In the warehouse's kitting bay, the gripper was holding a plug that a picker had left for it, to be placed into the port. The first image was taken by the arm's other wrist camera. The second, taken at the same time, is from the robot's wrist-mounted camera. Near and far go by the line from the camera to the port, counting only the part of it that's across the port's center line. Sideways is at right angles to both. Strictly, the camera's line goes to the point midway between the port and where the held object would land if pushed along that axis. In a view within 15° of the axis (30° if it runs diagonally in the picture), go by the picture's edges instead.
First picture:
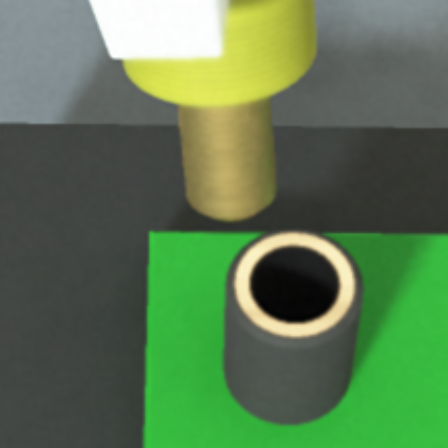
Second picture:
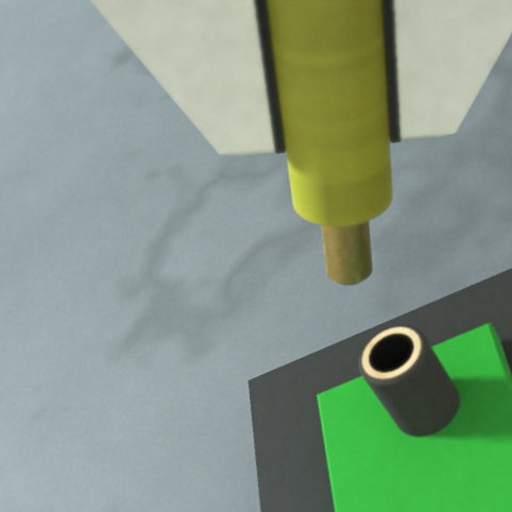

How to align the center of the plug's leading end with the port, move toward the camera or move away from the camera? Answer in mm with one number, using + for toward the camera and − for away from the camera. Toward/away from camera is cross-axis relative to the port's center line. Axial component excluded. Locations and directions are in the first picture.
-0.4
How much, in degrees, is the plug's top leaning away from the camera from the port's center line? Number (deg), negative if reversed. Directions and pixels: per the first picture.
21
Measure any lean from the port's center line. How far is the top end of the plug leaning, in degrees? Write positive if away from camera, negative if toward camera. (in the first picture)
+21°
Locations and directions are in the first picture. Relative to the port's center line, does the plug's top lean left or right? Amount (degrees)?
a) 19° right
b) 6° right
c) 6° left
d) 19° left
c
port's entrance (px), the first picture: (294, 284)
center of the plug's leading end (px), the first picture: (232, 201)
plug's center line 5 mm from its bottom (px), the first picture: (226, 135)
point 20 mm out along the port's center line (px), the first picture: (309, 113)
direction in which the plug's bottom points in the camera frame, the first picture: [0.06, 0.77, 0.64]
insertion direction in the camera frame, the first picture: [-0.02, 0.49, 0.87]
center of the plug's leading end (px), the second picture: (349, 275)
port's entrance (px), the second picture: (391, 352)
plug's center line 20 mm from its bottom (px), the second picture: (336, 127)
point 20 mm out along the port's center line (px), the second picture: (320, 245)
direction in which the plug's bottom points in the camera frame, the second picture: [0.06, 0.77, 0.64]
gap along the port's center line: 10.5 mm
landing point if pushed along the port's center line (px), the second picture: (384, 329)
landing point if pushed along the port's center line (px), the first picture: (230, 285)
